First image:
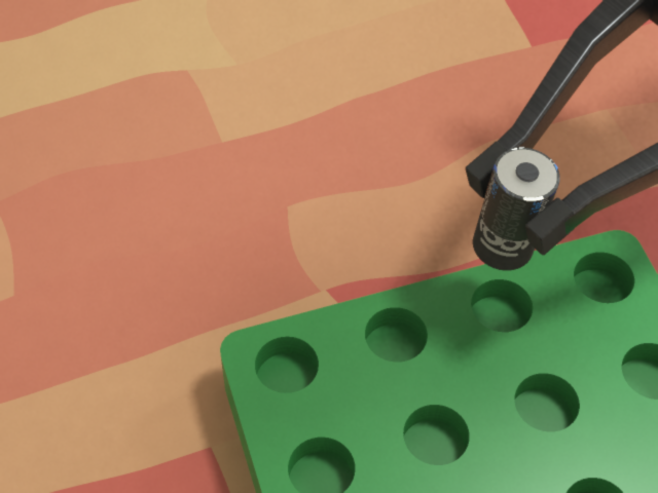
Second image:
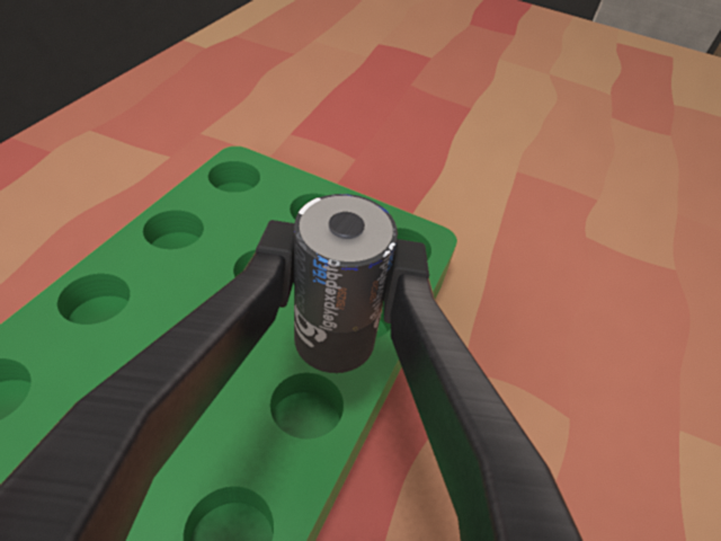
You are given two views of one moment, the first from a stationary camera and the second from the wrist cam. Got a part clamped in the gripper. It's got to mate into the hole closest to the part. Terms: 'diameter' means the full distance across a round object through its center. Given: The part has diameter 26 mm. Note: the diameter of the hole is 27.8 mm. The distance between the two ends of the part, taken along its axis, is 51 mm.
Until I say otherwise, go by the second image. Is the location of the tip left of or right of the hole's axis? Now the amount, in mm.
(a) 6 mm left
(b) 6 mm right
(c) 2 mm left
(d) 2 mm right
b
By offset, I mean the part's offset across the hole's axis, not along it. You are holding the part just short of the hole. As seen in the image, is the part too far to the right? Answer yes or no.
Yes
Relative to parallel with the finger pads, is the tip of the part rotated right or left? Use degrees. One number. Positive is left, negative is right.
-2
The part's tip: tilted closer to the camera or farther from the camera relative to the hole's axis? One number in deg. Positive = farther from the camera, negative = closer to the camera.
+2
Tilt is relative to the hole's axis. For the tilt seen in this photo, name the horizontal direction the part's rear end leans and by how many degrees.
Left, 2°
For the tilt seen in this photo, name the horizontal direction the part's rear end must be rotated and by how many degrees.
Right, 2°
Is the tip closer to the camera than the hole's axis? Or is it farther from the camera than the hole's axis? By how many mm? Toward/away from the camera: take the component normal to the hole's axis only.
1 mm farther
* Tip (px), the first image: (502,245)
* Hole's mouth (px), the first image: (501,305)
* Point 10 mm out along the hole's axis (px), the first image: (505,293)
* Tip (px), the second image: (334,338)
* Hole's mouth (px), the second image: (307,404)
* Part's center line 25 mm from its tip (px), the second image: (339,289)
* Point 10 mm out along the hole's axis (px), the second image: (308,390)
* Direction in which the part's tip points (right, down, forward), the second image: [-0.10, 0.65, 0.75]
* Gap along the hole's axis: 42 mm
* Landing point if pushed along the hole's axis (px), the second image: (324,403)
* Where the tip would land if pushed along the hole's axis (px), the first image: (490,297)
